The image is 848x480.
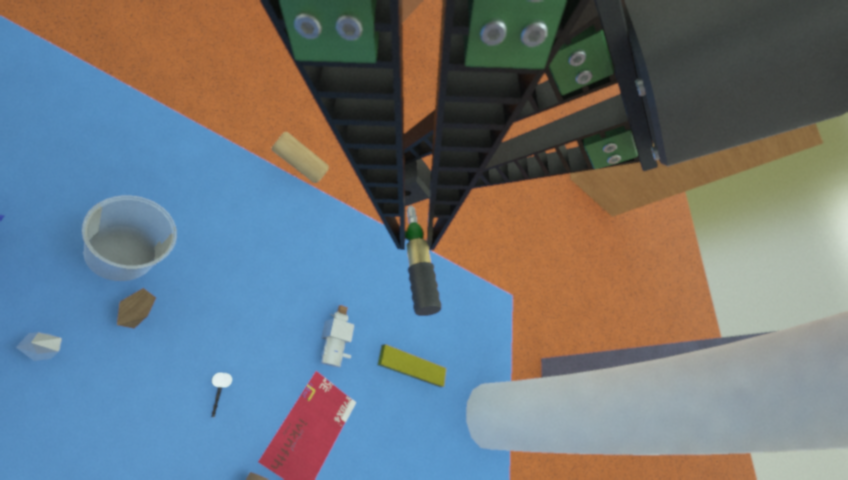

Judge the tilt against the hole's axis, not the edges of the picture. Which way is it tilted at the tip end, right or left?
left
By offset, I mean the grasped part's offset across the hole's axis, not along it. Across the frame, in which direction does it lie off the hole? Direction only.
right
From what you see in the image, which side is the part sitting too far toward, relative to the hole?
The right
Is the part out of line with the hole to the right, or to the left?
right
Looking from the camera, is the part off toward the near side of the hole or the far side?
Near side
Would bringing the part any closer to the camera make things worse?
Yes
